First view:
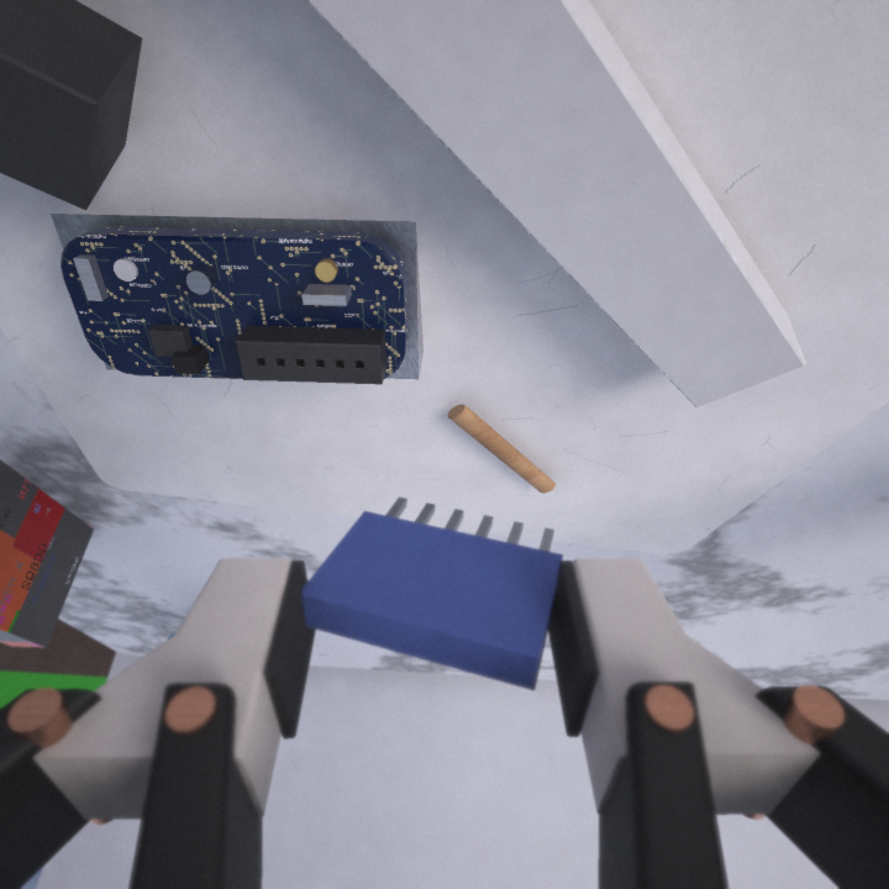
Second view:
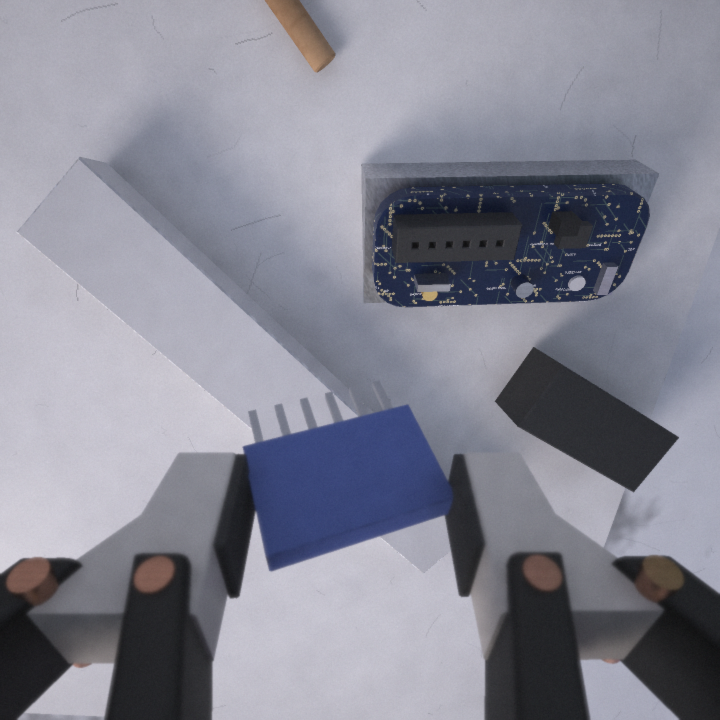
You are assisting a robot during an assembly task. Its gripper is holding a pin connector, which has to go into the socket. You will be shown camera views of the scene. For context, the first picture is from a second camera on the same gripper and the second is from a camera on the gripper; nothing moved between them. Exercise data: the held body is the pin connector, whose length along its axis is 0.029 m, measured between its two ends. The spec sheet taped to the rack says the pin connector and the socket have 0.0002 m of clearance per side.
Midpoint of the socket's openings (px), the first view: (309, 363)
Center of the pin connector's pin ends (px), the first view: (473, 516)
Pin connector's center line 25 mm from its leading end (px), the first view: (424, 617)
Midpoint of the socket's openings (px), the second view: (458, 244)
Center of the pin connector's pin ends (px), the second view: (316, 397)
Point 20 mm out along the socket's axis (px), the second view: (475, 278)
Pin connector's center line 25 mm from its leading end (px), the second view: (356, 510)
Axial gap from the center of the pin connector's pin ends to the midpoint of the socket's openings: 59 mm
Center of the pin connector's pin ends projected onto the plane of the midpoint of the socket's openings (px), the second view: (315, 259)
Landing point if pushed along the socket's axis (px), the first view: (476, 356)
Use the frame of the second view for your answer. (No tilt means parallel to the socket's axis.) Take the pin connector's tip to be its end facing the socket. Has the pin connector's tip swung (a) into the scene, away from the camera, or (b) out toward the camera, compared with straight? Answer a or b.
b
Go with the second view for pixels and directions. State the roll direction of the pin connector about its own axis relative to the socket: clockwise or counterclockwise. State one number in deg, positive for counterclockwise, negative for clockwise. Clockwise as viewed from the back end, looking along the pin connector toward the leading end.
0
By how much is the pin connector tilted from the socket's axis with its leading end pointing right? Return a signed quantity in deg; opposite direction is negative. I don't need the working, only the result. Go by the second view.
-12
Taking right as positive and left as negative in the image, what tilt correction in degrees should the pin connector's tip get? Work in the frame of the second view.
12°
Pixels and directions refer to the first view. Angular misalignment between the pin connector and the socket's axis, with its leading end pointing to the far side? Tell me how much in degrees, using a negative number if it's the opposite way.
4
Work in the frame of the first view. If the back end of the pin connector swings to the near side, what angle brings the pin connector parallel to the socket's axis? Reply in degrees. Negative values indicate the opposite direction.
-4
